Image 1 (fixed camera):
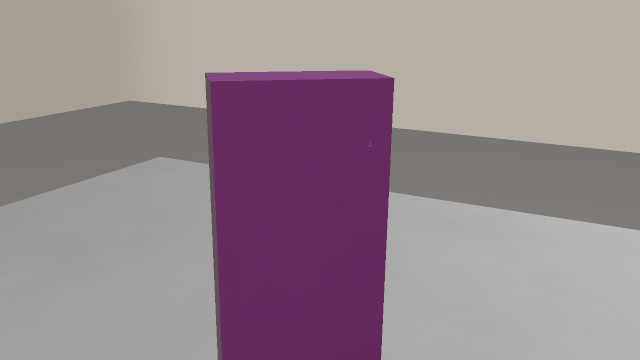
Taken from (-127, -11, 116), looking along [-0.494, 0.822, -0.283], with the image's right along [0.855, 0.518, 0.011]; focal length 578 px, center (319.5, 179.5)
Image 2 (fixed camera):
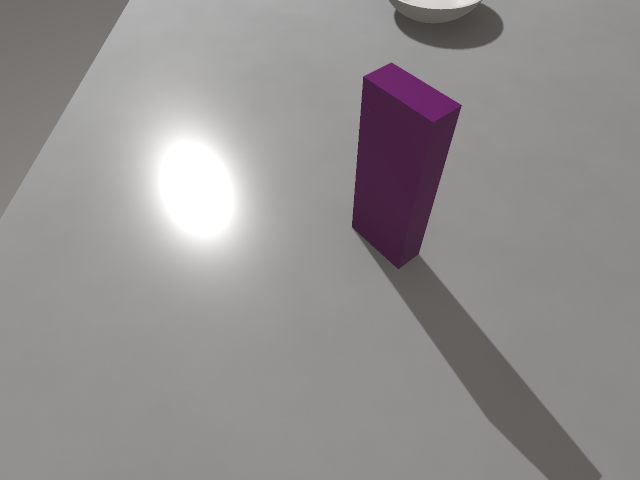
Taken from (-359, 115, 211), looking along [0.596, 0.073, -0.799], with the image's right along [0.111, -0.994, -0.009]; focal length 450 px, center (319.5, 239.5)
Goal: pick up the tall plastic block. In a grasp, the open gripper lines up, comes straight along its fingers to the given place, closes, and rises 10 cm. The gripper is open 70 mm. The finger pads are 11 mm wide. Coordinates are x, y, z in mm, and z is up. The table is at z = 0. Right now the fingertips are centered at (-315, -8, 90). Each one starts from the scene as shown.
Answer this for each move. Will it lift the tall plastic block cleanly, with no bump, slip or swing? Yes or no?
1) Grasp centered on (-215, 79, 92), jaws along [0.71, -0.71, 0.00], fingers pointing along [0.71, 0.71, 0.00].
No
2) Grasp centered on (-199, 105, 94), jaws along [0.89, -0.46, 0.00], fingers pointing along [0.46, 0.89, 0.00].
Yes
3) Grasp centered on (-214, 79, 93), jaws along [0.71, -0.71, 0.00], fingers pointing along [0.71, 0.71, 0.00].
No
